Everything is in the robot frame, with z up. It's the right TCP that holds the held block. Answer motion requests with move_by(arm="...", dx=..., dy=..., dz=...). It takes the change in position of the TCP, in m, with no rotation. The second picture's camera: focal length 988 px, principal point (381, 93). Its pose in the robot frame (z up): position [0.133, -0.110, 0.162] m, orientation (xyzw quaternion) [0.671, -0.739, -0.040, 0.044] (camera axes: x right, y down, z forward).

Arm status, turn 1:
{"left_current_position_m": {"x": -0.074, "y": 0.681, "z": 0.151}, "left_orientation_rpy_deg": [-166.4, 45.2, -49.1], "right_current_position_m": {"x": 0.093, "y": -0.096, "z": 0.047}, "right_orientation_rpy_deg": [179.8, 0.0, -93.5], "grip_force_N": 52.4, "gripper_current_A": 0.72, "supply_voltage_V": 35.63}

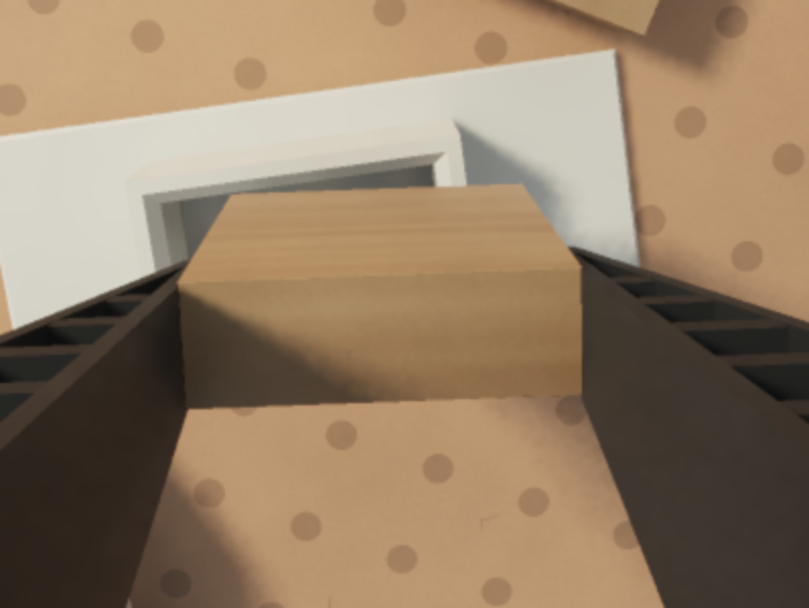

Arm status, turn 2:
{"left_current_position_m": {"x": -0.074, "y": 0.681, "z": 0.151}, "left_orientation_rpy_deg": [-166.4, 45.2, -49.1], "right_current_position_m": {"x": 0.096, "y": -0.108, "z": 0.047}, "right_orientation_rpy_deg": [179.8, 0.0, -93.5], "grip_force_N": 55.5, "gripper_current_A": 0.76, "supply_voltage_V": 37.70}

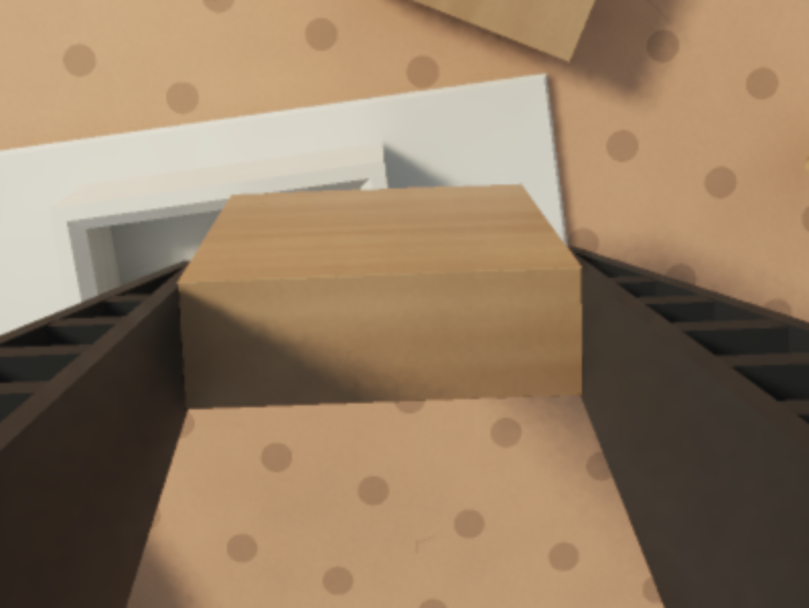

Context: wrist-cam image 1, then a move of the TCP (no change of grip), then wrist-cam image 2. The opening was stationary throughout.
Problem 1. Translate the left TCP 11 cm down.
move_by(arm="left", dx=0.000, dy=0.000, dz=-0.110)
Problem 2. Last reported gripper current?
0.76 A
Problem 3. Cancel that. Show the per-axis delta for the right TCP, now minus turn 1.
{"x": 0.003, "y": -0.012, "z": 0.000}
